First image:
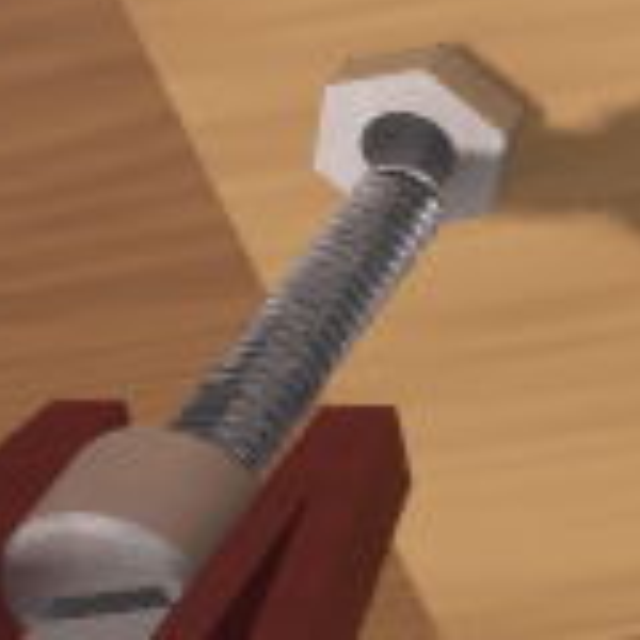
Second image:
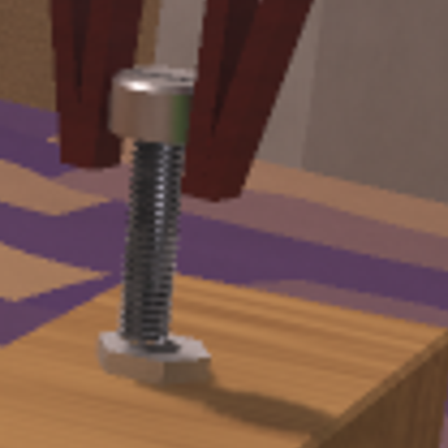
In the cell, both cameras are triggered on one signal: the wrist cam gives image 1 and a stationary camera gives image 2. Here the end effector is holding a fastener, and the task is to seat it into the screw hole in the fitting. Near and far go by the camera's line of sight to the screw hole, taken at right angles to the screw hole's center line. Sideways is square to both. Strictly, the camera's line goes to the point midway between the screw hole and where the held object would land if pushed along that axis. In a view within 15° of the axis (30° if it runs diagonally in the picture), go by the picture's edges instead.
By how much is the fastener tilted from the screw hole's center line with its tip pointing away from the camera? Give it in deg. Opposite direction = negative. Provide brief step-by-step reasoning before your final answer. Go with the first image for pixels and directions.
Tip at [404, 198]
20 mm back along its center line: [211, 456]
If it were straight, that would be at [215, 446]
The difference has a component of 10.4 px away from the camera
At about 13.39 px/mm, that's 10.4 / 13.39 = 0.8 mm
Its rear end leans asin(0.8 / 20) = 2° that way, so its tip points toward the camera
=> -2

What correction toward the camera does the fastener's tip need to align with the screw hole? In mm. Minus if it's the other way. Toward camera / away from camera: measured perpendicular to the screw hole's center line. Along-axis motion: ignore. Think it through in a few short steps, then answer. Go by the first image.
The first image: tip at [404, 198], screw hole at [408, 151]
The second image: tip at [143, 337], screw hole at [154, 345]
Let g be the gap along the axis, d the offset away from the first image's camera, and s the offset to the right in the first image
s ≈ 1.6 mm
In the first image it looks 2.3 mm out along the axis: 0.73 g + 0.68 d = 2.3
In the second image it looks 0.7 mm out along the axis: 0.96 g - 0.09 d - 0.25 s = 0.7
Solving: g = 1.3 mm, d = 2.0 mm
=> 2.0

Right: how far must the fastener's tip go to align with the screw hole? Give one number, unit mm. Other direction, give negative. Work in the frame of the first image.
-1.6

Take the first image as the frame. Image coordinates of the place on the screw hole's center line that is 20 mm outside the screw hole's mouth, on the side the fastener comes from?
[220, 391]

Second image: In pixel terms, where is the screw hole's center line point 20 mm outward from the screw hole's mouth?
[175, 170]

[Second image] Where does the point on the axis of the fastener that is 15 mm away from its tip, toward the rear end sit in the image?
[154, 205]

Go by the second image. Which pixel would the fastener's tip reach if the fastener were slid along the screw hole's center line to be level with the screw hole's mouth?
[141, 349]

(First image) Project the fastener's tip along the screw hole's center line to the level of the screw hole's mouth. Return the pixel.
[415, 183]

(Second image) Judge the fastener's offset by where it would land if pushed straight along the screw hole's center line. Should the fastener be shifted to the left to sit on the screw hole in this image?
No
